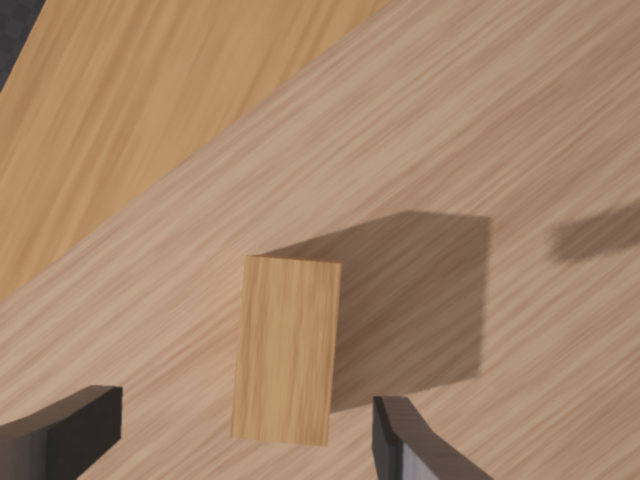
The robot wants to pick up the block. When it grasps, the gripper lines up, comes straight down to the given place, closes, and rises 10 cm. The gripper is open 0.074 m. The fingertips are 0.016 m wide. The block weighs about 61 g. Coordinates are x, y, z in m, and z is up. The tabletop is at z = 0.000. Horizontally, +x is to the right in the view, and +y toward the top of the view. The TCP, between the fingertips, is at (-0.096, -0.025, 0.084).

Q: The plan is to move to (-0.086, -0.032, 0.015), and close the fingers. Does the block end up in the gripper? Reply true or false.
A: true

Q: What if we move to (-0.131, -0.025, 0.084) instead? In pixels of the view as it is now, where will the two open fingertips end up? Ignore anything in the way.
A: (6, 411) and (252, 420)

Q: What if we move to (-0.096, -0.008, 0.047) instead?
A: (168, 331) and (363, 338)
